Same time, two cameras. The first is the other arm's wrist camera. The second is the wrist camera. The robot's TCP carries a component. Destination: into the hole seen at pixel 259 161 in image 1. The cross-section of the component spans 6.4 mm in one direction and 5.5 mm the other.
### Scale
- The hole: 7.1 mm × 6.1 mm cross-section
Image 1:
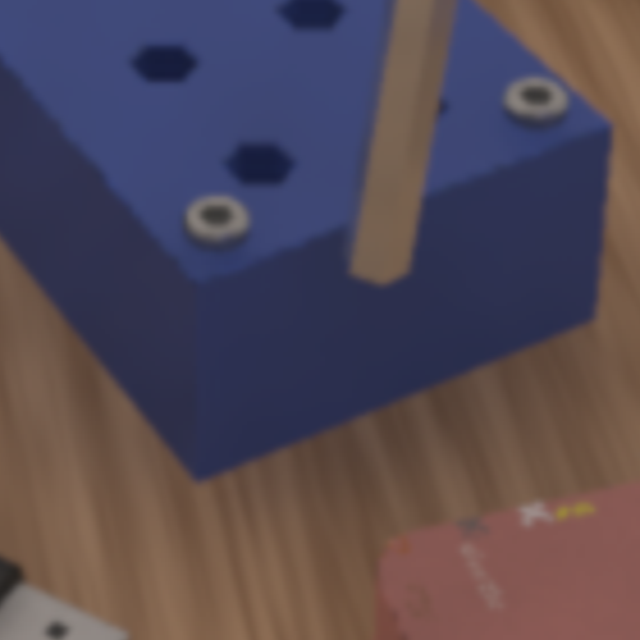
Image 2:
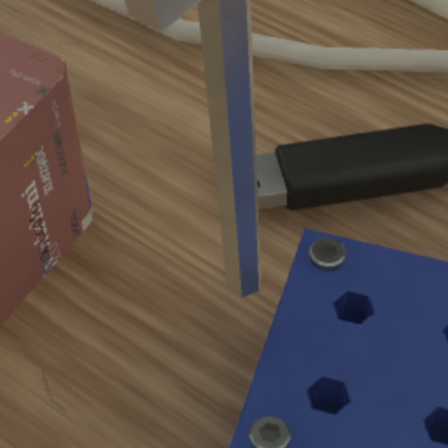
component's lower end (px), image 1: (374,266)
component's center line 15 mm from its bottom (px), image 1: (397,135)
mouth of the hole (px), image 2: (353,306)
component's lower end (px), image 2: (244,282)
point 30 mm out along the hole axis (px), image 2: (373,187)
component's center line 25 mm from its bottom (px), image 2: (238,201)
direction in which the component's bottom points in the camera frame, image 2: [0.05, 0.50, 0.87]
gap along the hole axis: 0.0005 m
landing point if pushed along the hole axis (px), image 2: (244,284)
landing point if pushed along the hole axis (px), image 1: (374,270)
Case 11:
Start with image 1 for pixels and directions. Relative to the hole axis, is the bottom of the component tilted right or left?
left
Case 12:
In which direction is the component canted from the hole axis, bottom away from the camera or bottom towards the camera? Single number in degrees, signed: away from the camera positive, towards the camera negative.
-4
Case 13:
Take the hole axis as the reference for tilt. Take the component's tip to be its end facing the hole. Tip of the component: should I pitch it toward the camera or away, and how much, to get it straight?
Away, 4°
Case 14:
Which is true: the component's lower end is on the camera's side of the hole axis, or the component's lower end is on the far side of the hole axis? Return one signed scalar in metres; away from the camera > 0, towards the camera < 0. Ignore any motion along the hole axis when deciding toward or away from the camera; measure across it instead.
-0.0154
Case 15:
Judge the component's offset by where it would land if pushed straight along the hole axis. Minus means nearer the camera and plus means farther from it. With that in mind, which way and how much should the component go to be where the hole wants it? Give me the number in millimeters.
+15.4 mm
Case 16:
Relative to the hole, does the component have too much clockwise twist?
Yes.
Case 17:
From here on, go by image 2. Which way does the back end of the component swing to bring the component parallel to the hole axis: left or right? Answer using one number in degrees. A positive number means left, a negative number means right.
-2
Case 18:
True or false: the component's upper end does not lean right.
true
